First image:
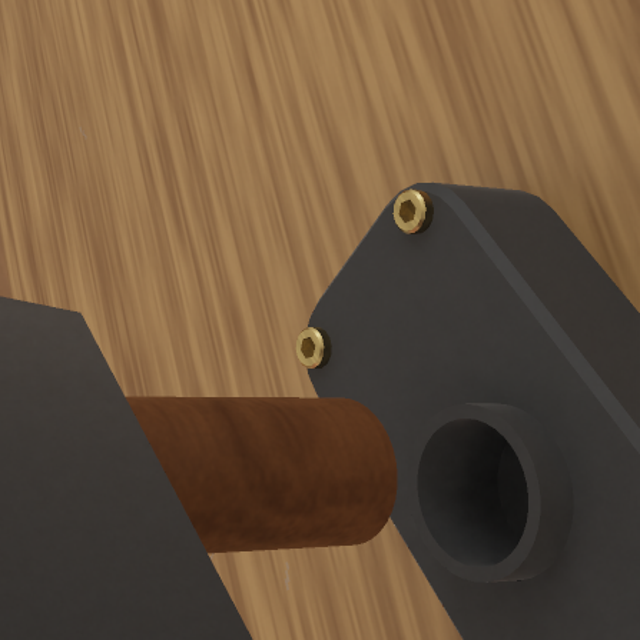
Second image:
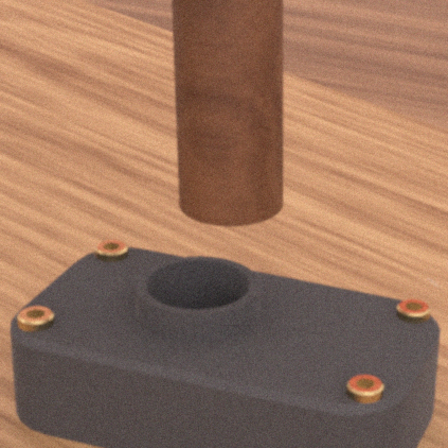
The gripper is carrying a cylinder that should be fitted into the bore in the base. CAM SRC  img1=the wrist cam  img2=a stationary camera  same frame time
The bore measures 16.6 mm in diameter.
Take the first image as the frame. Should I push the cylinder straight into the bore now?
Not yet. Shift the cylinder 2.8 mm toward the bottom of the picture and 4.4 mm toward the viewer. Then guide it straight in.

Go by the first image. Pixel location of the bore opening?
(470, 492)

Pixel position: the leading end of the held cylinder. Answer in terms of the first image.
(344, 470)

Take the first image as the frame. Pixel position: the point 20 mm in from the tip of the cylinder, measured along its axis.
(203, 474)

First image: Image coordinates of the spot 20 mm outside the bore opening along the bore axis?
(335, 496)

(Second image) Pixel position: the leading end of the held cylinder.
(231, 203)

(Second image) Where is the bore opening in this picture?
(198, 284)

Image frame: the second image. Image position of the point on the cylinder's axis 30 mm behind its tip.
(228, 19)

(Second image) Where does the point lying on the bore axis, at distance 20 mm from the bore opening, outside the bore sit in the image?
(197, 170)

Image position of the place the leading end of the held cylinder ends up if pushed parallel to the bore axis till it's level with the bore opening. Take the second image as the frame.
(231, 284)

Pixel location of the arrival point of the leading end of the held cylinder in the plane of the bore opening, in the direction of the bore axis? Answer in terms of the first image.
(439, 468)
